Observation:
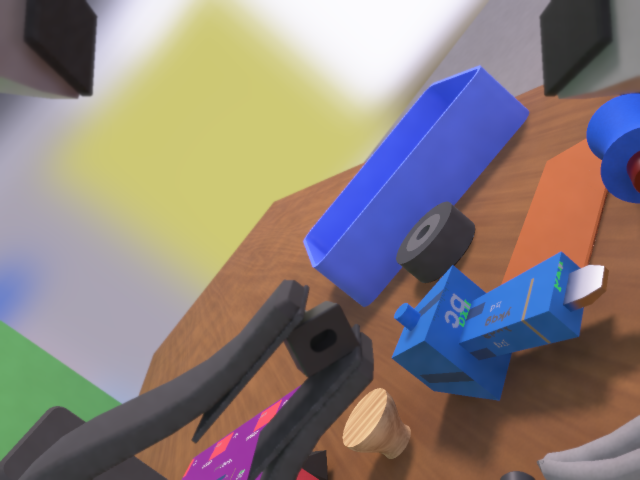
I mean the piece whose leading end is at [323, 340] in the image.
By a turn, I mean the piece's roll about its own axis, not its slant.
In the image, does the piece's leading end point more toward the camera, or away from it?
toward

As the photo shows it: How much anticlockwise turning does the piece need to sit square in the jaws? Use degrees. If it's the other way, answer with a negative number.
24
